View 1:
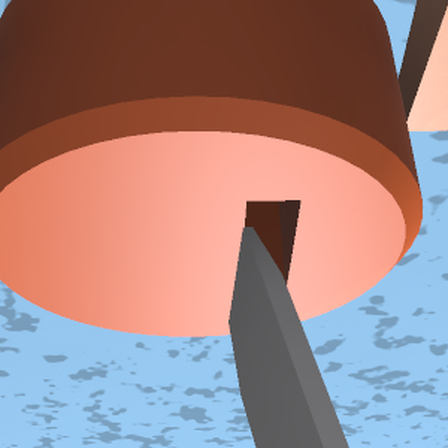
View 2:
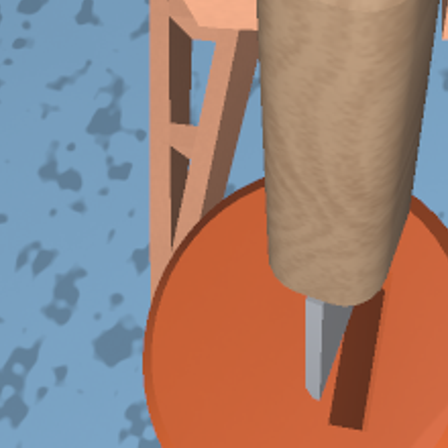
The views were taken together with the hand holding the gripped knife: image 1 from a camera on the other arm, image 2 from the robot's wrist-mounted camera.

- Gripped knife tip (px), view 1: [239, 276]
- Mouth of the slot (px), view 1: [267, 250]
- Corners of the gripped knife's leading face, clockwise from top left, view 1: [242, 227], [252, 226], [237, 321], [228, 322]
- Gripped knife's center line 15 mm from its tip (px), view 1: [281, 400]
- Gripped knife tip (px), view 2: [334, 349]
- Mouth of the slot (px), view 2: [361, 346]
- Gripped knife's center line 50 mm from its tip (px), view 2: [344, 157]
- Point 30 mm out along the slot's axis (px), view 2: [302, 314]
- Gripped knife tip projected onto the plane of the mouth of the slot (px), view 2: [338, 351]
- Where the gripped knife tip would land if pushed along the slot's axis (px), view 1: [239, 255]
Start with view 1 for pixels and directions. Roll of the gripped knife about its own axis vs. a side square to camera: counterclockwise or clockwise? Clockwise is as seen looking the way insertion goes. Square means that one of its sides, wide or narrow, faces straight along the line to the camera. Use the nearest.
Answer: Clockwise
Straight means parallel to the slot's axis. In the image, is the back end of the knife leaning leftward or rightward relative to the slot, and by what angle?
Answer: Rightward, 12°
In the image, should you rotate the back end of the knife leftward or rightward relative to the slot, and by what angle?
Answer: Leftward, 12°
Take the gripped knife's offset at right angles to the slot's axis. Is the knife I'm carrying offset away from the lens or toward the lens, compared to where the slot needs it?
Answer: It's offset away from the lens.
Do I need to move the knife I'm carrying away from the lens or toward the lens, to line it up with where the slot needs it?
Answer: I need to move it toward the lens.
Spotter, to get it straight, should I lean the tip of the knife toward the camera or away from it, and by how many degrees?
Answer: Toward the camera, 16°
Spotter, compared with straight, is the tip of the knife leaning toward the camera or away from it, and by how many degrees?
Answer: Away from the camera, 16°
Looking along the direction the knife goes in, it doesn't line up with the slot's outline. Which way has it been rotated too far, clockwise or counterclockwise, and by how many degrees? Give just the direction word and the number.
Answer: clockwise 7
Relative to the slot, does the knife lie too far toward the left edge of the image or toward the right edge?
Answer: It lies too far toward the left edge.
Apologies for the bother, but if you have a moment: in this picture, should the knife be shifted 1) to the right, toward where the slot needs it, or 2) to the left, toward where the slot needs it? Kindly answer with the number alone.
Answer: 1
